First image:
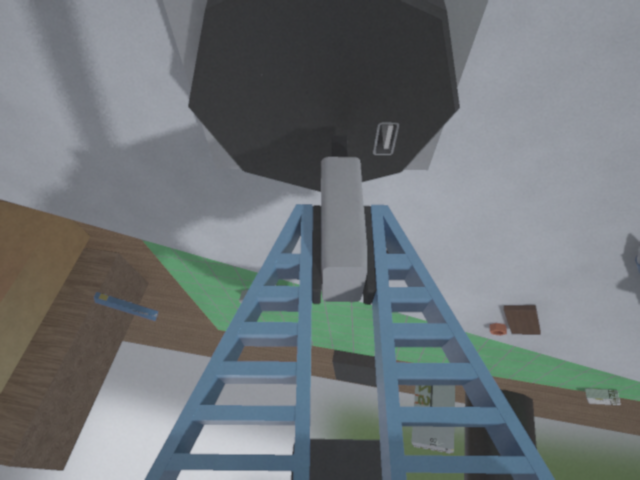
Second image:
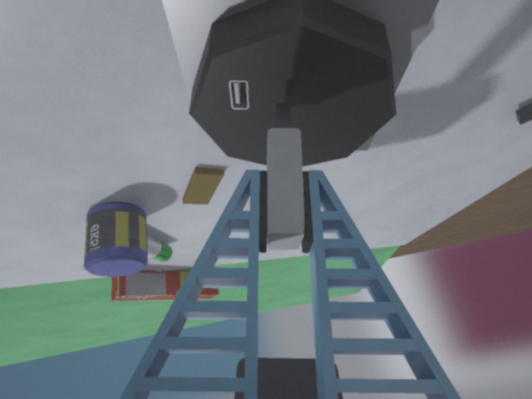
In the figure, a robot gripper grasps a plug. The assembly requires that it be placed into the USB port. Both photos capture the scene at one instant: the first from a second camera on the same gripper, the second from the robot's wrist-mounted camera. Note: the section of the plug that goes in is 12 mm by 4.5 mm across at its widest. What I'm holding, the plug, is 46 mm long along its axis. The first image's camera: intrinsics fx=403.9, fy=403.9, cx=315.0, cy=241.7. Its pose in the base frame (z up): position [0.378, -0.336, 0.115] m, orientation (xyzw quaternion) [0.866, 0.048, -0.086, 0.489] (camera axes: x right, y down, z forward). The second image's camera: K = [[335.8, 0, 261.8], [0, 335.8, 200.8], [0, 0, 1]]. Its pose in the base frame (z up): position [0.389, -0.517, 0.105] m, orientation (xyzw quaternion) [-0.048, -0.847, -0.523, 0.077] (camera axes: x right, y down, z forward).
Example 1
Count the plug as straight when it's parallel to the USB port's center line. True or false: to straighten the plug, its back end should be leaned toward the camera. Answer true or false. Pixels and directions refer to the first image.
false
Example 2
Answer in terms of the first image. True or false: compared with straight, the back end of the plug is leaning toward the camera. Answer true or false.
true
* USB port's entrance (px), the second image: x=239, y=95
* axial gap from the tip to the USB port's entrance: 6.5 mm
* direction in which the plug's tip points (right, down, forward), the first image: [0.01, -0.82, 0.57]
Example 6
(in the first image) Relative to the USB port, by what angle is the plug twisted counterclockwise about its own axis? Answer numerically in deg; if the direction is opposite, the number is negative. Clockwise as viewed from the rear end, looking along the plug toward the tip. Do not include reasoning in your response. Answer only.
0
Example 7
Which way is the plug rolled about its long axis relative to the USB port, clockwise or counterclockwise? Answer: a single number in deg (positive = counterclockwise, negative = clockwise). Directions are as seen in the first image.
0
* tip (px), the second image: x=282, y=113
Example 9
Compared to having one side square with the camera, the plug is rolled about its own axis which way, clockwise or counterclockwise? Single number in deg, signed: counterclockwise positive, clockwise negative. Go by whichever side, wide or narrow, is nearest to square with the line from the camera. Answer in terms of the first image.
-4
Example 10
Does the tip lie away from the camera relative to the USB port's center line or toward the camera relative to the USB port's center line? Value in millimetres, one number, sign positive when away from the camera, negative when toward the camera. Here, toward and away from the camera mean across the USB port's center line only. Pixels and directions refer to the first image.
-4.1
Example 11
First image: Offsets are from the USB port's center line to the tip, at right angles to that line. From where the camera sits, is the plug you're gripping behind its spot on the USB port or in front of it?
In front
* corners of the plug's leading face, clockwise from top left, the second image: x=276, y=102, x=290, y=102, x=287, y=124, x=275, y=124
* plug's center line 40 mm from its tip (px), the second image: x=284, y=222
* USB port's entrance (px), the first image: x=385, y=139
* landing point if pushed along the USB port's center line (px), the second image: x=281, y=99
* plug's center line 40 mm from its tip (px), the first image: x=342, y=263
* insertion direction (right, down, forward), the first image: [0.01, -0.86, 0.52]
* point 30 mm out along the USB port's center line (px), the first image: x=394, y=218
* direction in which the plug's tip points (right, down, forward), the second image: [0.01, -0.92, 0.39]
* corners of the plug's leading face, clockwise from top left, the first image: x=331, y=134, x=347, y=134, x=344, y=164, x=330, y=164
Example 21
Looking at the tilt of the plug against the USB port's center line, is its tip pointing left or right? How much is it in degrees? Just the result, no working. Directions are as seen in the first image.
left, 1 degree
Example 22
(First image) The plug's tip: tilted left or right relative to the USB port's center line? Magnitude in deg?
left, 1 degree
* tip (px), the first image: x=338, y=150
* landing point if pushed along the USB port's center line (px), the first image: x=337, y=134
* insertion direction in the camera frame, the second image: [0.01, -0.89, 0.45]
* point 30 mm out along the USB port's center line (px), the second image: x=235, y=167
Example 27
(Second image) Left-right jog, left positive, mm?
15.1 mm
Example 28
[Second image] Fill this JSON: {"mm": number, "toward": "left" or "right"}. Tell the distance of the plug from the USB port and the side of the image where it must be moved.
{"mm": 15.1, "toward": "left"}
